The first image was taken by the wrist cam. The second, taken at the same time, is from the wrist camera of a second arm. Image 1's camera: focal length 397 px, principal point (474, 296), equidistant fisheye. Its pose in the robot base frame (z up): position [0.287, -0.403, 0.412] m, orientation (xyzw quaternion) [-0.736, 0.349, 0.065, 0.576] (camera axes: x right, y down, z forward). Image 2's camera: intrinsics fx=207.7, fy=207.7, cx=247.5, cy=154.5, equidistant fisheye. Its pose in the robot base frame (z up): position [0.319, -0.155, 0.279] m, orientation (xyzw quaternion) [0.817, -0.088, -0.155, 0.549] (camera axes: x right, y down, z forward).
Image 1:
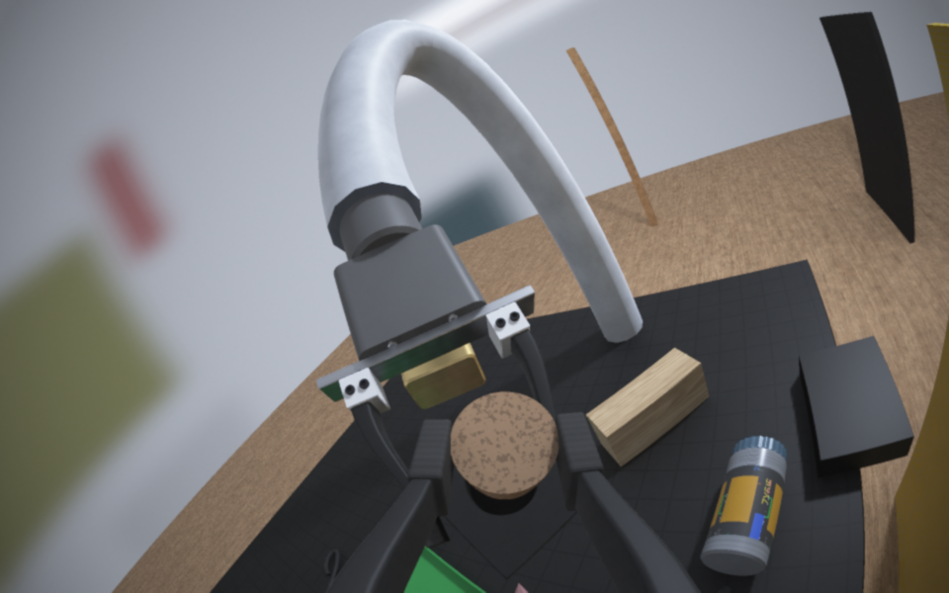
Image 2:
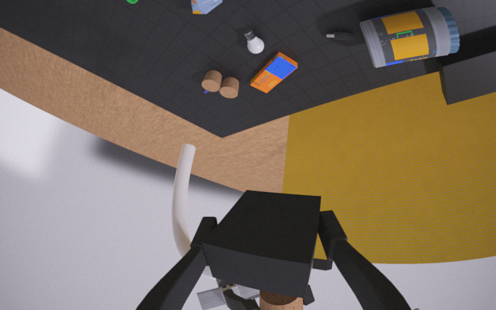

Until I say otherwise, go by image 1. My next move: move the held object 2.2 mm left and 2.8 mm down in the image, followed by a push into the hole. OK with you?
No. Swing the held object's back end 5.3° down in the image, pivoting on its leading end. Then make that move, and push it straight in.
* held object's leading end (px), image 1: (505, 461)
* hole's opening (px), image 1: (501, 479)
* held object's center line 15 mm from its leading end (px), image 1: (504, 449)
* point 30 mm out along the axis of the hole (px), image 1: (498, 469)
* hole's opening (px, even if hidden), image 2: (275, 260)
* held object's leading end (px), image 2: (280, 289)
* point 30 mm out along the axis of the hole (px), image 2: (275, 288)
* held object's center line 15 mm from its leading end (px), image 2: (281, 301)
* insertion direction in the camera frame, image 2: [-0.09, -0.95, -0.30]
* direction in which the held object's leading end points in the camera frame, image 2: [-0.13, -0.97, -0.22]
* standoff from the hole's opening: 29.3 mm
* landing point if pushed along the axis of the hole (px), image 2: (280, 261)
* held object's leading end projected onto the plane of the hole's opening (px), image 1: (506, 472)

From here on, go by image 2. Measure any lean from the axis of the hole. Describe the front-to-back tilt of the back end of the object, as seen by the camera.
Leaning toward the camera

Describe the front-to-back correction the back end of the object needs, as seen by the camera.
Leaning away from the camera
